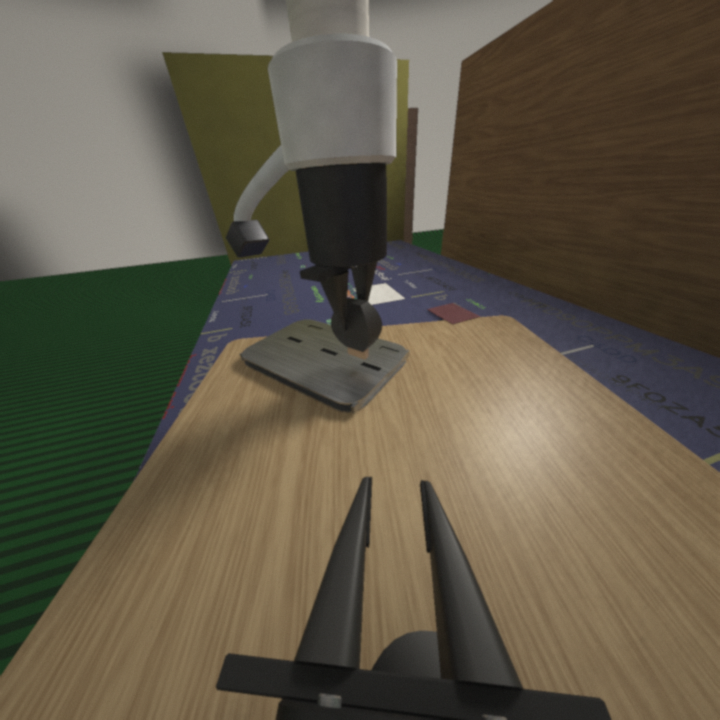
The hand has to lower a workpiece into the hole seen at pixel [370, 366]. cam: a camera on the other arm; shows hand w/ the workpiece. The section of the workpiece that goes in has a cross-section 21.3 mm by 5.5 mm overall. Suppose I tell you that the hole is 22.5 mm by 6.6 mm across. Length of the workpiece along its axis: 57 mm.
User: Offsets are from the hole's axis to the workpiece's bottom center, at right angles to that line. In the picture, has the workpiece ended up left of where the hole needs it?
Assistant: Yes

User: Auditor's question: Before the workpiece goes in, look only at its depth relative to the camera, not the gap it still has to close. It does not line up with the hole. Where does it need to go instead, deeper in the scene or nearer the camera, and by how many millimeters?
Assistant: Nearer the camera, 4.0 mm

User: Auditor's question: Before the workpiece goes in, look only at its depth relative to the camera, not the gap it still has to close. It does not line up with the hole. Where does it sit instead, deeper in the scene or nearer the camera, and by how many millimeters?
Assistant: Deeper in the scene, 4.0 mm

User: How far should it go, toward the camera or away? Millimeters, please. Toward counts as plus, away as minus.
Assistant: +4.0 mm
